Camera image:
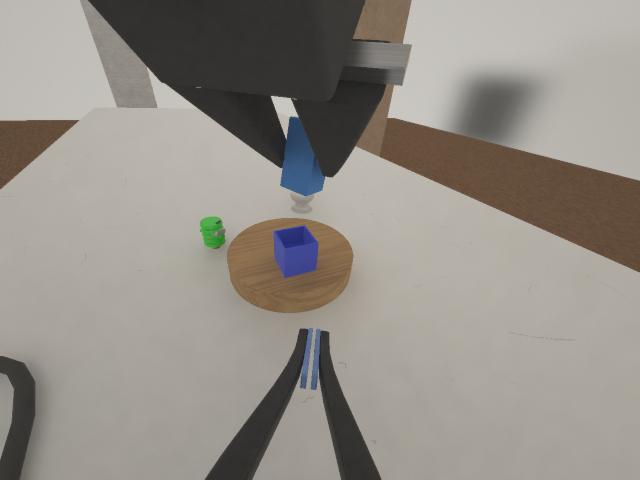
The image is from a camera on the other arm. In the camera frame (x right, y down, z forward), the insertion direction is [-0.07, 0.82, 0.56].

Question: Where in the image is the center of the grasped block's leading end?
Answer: (301, 188)
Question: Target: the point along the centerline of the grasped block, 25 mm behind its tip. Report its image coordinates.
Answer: (309, 146)
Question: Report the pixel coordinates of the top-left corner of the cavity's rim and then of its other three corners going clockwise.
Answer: (275, 231), (303, 226), (316, 242), (285, 248)
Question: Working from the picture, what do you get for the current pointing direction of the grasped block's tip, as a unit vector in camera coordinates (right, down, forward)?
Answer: [-0.21, 0.84, 0.49]
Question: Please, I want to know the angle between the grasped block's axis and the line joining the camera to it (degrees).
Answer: 71°
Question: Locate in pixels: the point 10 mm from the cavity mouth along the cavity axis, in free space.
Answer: (295, 224)
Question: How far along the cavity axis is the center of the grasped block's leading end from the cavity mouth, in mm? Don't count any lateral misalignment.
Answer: 35.6 mm
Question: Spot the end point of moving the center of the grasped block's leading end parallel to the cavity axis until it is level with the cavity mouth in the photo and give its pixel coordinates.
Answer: (300, 236)
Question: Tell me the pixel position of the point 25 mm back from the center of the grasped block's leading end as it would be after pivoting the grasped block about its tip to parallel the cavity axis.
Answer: (303, 146)
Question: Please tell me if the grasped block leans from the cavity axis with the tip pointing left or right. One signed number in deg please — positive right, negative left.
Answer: -8
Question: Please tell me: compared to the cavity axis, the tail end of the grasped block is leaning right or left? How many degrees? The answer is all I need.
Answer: Right, 8°
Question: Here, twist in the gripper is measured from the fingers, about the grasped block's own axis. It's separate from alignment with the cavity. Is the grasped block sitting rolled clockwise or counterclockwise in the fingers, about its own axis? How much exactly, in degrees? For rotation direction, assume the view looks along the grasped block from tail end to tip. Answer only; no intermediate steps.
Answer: Clockwise, 11°
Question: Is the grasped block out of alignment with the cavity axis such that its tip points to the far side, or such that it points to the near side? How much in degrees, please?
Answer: Near side, 4°
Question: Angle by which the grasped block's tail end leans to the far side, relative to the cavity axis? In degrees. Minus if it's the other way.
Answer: 4
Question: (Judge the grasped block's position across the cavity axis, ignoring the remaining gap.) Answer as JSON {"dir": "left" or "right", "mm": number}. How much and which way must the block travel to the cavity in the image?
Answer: {"dir": "left", "mm": 3.2}
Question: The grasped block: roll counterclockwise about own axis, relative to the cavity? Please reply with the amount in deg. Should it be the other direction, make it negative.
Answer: 34
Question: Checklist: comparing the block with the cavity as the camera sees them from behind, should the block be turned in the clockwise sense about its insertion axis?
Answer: Yes
